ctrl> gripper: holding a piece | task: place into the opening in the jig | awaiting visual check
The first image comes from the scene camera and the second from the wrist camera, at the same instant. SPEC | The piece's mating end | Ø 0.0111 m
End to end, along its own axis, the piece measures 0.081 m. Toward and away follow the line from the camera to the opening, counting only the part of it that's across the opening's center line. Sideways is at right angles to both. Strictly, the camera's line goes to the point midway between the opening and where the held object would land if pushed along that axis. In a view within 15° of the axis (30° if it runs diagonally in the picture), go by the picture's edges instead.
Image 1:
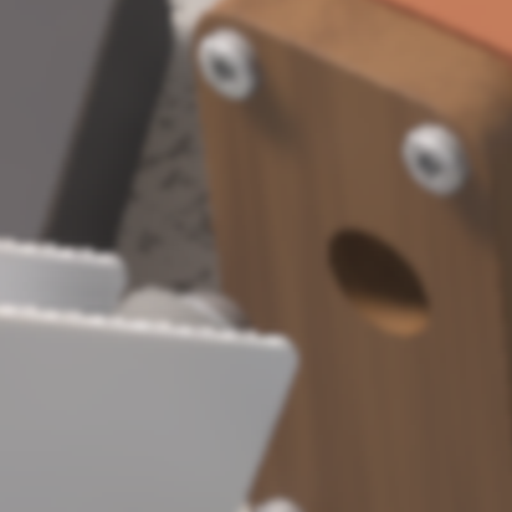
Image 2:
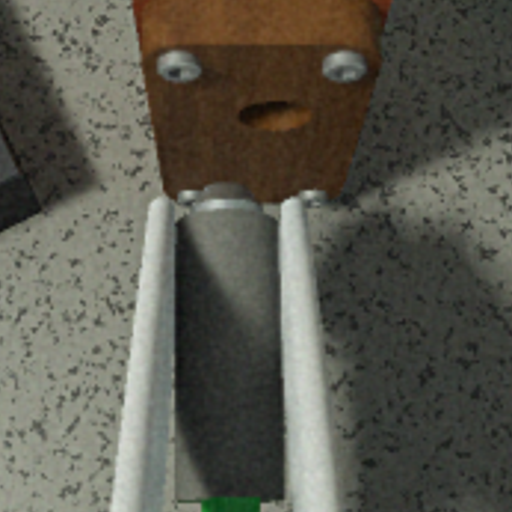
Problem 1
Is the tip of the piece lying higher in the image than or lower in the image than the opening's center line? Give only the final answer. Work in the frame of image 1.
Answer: higher

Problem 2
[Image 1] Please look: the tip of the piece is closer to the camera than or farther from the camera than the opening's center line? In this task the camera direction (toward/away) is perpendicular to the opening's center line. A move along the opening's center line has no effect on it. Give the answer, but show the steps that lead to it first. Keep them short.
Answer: Image 1: tip at (226, 327), opening at (378, 281)
Image 2: tip at (226, 190), opening at (274, 116)
Let g be the gap along the axis, d the offset away from image 1's camera, and s the offset downward in image 1
s ≈ -6.1 mm
In image 1 it looks 12.4 mm out along the axis: 0.84 g + 0.55 d = 12.4
In image 2 it looks -7.4 mm across the axis (right is positive): -0.63 d + 0.78 s = -7.4
Solving: g = 12.0 mm, d = 4.2 mm
Answer: farther
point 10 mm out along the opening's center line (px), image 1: (307, 346)
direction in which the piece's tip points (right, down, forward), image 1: [0.55, -0.52, 0.65]
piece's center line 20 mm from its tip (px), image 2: (228, 321)
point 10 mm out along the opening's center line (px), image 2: (275, 177)
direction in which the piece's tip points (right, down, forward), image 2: [-0.01, -0.91, 0.41]
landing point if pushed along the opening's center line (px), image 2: (226, 115)
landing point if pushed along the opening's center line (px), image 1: (311, 248)
